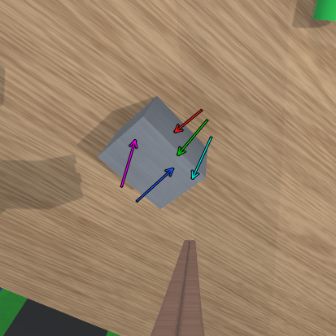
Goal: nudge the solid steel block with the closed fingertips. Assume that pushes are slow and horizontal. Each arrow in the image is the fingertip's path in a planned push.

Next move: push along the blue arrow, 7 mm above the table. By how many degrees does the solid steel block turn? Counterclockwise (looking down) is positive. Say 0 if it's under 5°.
24
